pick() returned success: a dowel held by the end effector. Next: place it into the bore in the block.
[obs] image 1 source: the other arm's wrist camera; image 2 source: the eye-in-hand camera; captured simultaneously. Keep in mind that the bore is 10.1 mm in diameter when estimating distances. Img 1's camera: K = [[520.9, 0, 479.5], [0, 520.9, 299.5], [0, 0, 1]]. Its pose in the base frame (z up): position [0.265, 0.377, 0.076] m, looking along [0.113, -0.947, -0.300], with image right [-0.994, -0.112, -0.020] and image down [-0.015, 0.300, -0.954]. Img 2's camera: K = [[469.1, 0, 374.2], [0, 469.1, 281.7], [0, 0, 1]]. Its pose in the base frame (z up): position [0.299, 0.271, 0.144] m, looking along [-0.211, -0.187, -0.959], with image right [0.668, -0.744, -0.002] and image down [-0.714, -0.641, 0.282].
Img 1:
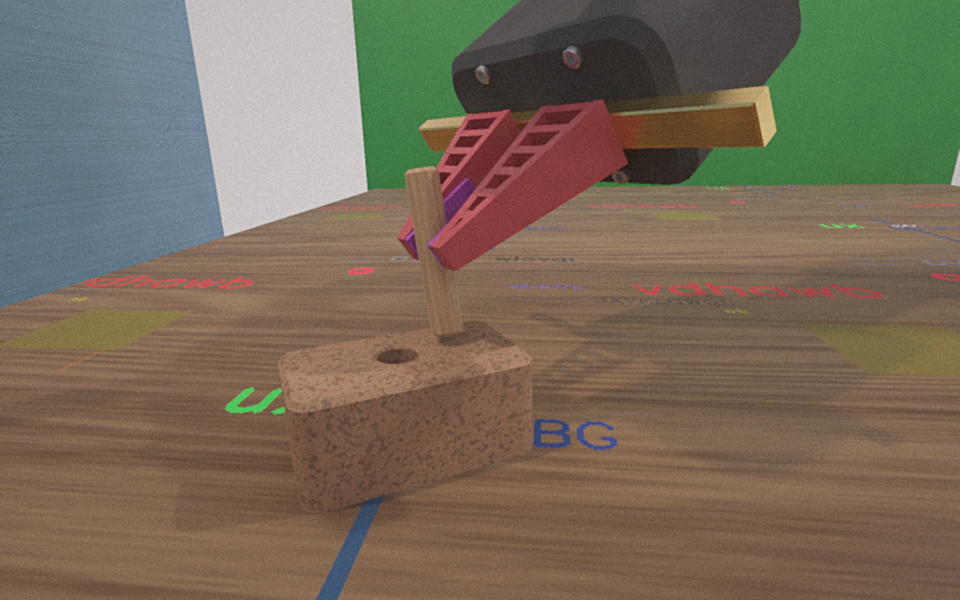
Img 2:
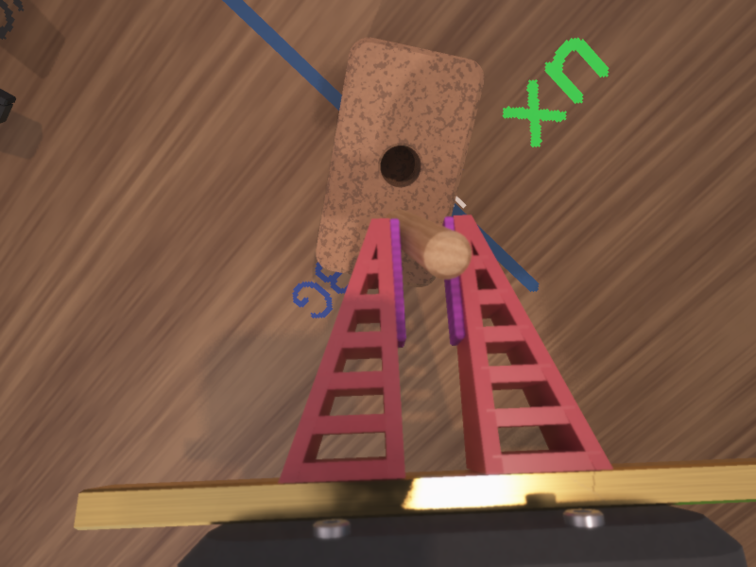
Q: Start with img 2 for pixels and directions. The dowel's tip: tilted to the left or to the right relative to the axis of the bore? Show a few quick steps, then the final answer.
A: Tip at [398, 225]
30 mm back along its center line: [430, 245]
If it were straight, that would be at [405, 252]
The difference has a component of 25.1 px to the right
At about 5.3 px/mm, that's 25.1 / 5.3 = 4.7 mm
Its back end leans asin(4.7 / 30) = 9° that way, so its tip points to the left
Answer: left
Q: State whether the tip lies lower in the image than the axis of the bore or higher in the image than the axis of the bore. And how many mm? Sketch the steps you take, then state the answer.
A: Tip at [398, 225], bore at [400, 166]
Gap along the axis ≈ 2.2 mm
Pushed straight in, it lands at [397, 224]
Its miss has a component of 57.4 px toward the bottom of the picture
Scale that way ≈ 4.04 px/mm
Offset = 57.4 / 4.04 = 14.2 mm
Answer: 14.2 mm lower
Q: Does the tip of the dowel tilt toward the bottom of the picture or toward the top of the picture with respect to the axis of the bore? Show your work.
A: Tip at [398, 225]
30 mm back along its center line: [430, 245]
If it were straight, that would be at [405, 252]
The difference has a component of 6.6 px toward the top of the picture
At about 5.19 px/mm, that's 6.6 / 5.19 = 1.3 mm
Its back end leans asin(1.3 / 30) = 2° that way, so its tip points toward the bottom of the picture
Answer: down
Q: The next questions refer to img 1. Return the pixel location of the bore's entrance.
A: [397, 354]
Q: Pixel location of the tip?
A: [447, 333]
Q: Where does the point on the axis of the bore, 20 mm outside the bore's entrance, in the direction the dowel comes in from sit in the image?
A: [392, 275]
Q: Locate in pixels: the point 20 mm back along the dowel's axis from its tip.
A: [435, 256]
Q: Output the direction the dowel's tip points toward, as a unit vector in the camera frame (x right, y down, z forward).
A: [0.15, 0.97, 0.20]
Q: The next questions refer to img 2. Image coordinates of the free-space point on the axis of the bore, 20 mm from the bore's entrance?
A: [405, 171]
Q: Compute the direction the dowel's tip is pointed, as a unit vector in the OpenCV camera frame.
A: [-0.16, -0.24, 0.96]
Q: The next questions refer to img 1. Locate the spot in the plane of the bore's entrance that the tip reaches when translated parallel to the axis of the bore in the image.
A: [448, 341]
